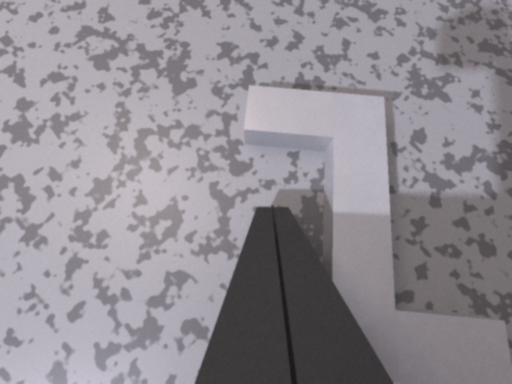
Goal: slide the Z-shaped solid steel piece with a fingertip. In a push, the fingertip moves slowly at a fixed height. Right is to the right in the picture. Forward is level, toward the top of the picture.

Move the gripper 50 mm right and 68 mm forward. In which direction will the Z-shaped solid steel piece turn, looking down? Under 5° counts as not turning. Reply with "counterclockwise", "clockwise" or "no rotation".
clockwise
